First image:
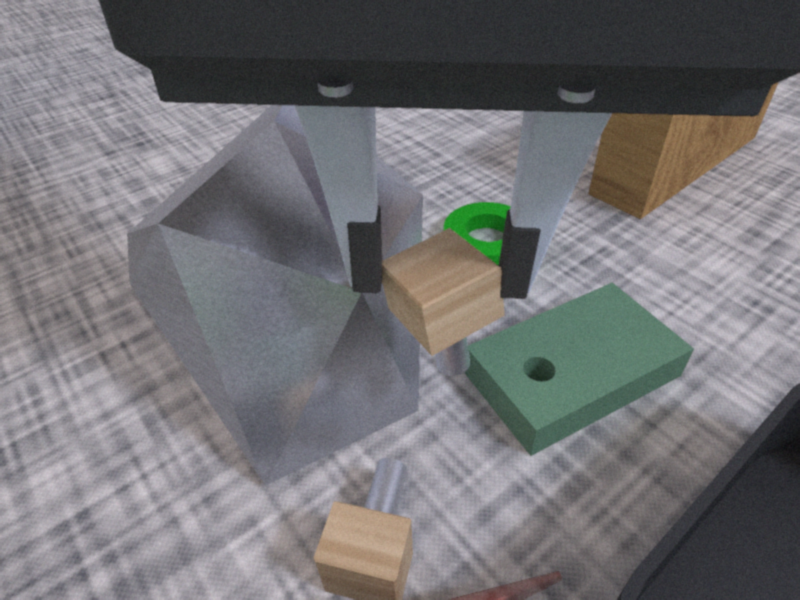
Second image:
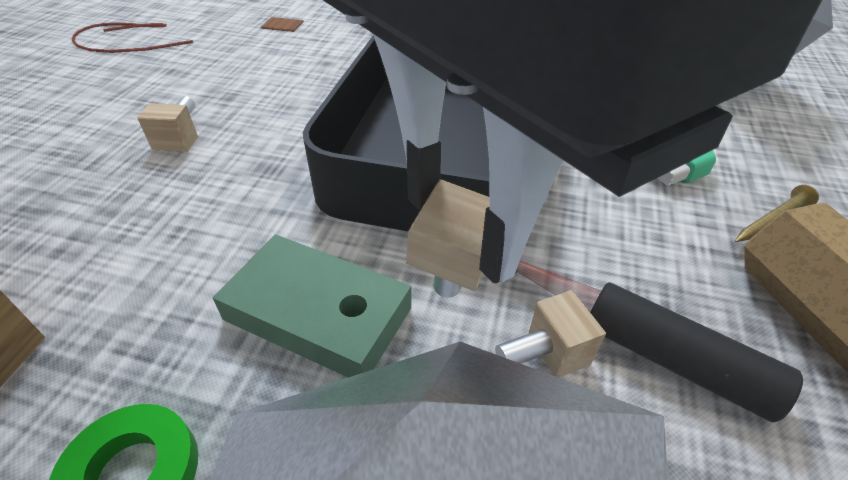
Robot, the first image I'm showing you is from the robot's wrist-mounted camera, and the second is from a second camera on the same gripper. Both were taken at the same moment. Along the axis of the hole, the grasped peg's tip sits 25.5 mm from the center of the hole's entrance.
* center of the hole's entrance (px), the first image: (539, 369)

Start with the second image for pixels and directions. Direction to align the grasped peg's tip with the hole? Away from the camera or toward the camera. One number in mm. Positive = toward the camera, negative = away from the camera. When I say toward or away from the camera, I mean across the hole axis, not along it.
-14.0

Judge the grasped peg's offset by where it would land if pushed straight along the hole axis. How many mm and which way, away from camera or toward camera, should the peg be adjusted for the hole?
14.0 mm away from the camera.
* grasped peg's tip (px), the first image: (453, 363)
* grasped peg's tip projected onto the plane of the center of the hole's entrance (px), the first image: (450, 421)

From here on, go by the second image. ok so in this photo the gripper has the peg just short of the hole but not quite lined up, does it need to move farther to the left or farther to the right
farther to the left
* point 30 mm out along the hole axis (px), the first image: (554, 297)
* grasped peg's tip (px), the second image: (447, 285)
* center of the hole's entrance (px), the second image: (353, 305)

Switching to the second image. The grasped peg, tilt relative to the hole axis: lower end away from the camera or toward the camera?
away

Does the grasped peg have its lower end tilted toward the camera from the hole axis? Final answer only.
no
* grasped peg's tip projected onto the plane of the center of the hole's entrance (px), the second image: (443, 334)

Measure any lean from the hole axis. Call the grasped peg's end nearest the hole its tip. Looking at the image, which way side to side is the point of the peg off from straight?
Left
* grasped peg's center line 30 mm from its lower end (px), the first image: (438, 271)
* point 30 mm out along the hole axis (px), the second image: (344, 246)
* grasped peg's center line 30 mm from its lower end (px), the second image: (459, 221)

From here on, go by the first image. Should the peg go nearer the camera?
No

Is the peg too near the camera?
Yes
